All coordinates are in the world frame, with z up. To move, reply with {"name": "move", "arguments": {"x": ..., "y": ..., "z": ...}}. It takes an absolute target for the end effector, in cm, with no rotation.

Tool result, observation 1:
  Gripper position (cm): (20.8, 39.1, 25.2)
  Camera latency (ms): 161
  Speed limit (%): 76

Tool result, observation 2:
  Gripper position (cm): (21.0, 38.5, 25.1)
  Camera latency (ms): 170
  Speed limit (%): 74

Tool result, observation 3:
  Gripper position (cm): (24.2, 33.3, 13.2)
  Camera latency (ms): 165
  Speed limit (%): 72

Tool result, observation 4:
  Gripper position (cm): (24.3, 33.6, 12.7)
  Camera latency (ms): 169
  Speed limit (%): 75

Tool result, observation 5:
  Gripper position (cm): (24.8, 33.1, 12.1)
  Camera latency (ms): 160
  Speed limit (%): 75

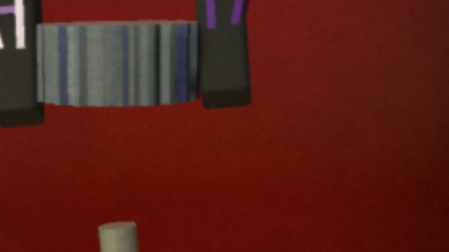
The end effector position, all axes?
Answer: (24.8, 33.1, 12.1)

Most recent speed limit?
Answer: 75%
